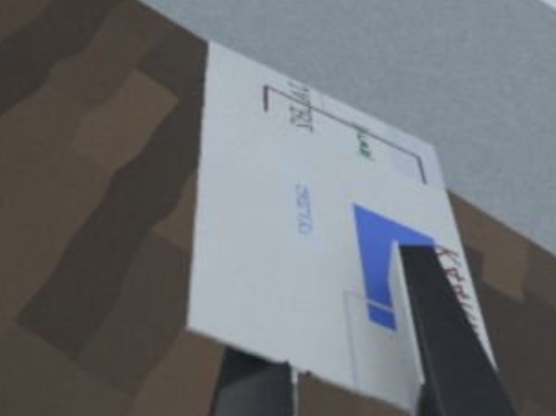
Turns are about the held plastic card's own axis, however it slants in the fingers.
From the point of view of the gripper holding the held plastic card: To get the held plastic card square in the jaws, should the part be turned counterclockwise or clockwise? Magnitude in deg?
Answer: Counterclockwise, 27°

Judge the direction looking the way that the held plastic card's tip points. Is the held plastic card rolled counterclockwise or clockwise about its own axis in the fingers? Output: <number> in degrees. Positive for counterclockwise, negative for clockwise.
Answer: -27

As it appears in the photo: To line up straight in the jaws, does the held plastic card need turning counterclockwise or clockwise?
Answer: Counterclockwise

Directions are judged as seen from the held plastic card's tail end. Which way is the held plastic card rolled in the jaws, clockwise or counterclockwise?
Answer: Clockwise
